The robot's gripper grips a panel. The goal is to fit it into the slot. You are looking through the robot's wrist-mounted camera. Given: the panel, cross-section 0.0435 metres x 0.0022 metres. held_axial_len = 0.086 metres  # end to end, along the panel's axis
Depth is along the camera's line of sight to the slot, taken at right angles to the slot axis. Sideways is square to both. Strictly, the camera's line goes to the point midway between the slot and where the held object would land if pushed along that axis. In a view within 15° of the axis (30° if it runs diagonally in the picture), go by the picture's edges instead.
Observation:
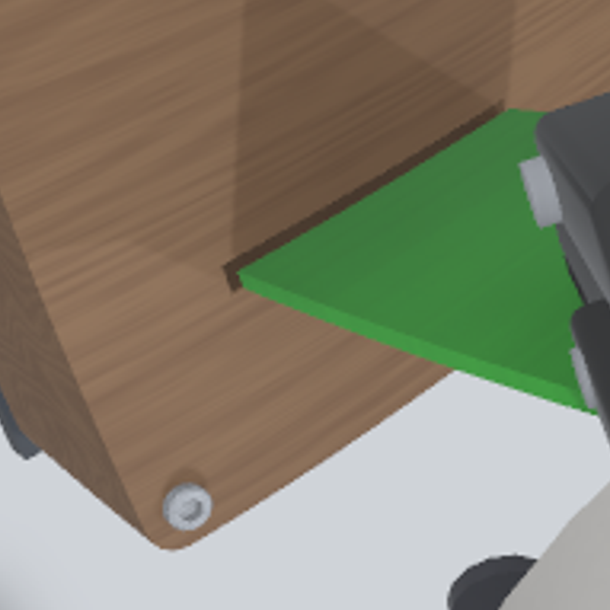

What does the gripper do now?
It's lined up and straight, so push it straight in.

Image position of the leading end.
[386, 193]

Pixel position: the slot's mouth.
[379, 191]

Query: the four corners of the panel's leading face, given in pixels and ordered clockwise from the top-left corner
[236, 271], [508, 108], [512, 123], [242, 288]

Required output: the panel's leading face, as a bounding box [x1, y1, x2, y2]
[236, 108, 512, 288]

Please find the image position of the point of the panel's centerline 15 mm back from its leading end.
[473, 212]

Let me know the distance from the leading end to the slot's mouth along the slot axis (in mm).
1.3

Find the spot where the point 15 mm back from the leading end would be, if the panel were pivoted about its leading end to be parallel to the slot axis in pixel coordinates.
[473, 212]

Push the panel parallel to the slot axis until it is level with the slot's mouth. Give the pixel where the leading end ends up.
[379, 192]
